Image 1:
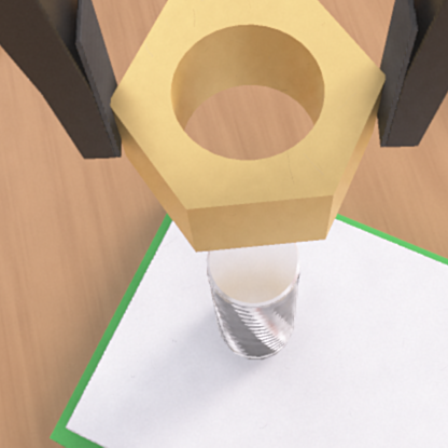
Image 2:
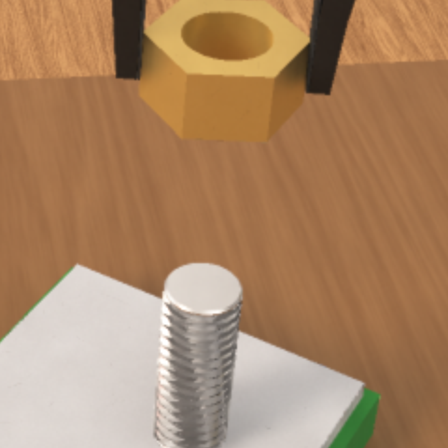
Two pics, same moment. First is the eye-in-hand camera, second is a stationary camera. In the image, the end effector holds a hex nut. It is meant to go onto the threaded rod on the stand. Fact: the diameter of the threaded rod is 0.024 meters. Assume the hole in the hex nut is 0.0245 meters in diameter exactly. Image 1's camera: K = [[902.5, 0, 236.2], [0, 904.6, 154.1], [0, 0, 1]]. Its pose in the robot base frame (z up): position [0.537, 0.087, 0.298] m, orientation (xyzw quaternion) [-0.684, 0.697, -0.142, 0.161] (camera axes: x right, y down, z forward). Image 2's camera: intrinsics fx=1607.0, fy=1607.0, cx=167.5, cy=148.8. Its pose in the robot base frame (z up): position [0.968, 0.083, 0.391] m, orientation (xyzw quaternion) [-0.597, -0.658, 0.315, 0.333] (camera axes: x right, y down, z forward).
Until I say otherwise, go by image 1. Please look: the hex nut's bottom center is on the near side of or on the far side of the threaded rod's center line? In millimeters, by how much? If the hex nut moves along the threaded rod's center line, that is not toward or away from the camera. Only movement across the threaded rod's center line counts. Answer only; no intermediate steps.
0 mm
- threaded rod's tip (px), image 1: [253, 259]
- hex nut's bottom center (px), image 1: [249, 145]
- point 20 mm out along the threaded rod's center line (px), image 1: [252, 232]
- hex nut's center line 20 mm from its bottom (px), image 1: [247, 91]
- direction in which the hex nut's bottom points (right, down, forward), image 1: [0.03, 0.42, 0.91]
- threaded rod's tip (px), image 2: [203, 286]
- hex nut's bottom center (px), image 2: [221, 100]
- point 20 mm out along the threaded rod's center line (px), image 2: [208, 233]
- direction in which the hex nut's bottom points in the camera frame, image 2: [-0.06, 0.81, 0.58]
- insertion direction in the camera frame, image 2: [-0.06, 0.81, 0.58]
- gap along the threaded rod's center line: 66 mm
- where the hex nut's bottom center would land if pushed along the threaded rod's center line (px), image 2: [202, 286]
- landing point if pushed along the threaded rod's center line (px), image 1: [254, 259]
